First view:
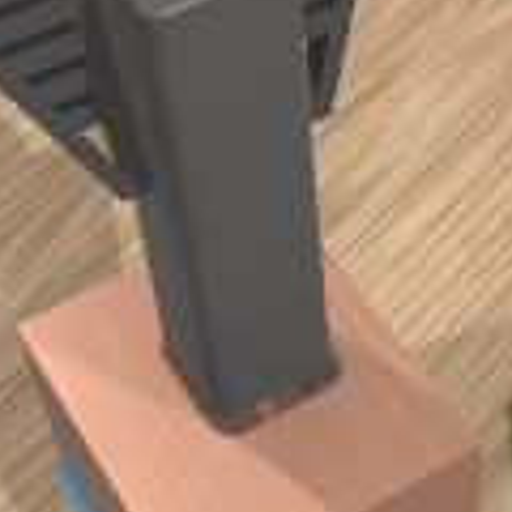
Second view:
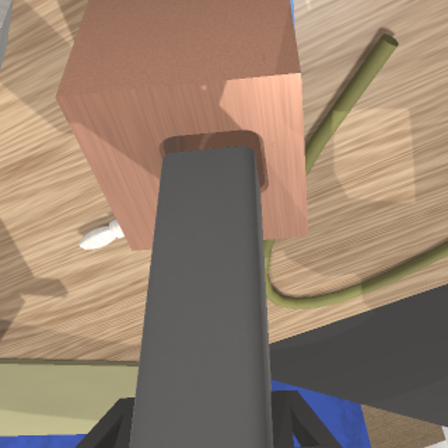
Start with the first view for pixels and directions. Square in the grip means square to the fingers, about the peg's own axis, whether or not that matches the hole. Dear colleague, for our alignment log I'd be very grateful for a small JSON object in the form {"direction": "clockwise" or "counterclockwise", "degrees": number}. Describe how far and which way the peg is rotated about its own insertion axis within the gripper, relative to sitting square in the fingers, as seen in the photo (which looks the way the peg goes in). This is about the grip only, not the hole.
{"direction": "counterclockwise", "degrees": 4}
